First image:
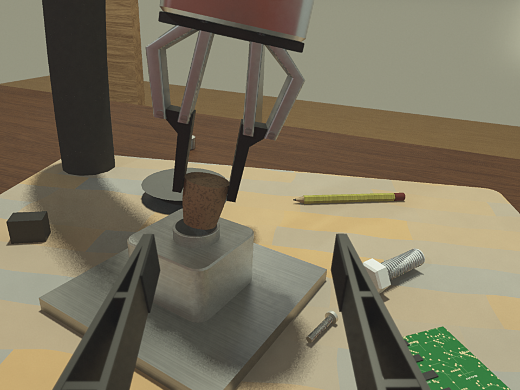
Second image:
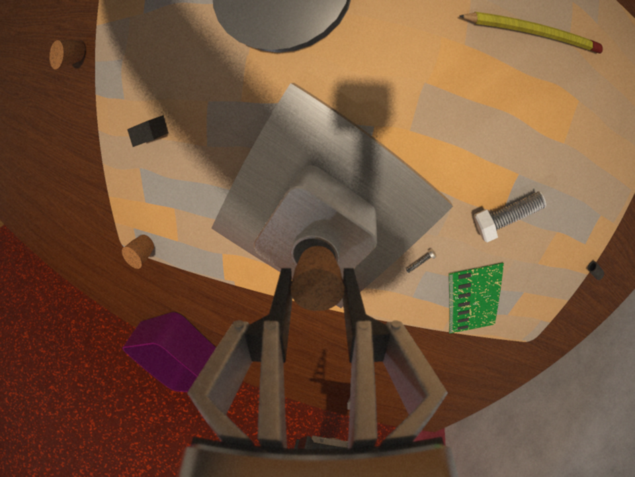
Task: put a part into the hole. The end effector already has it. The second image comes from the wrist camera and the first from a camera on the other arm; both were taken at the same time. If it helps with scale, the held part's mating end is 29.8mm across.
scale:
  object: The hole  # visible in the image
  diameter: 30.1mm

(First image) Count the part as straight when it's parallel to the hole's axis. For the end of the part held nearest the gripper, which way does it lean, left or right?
right

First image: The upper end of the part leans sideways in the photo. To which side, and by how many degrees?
Right, 9.8°

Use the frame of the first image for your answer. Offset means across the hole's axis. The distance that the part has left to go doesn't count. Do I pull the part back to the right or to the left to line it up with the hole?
left

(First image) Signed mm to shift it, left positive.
2.6 mm

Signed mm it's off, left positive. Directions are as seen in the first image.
-2.6 mm

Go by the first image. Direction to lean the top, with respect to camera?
Toward the camera.

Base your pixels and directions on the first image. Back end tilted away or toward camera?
away
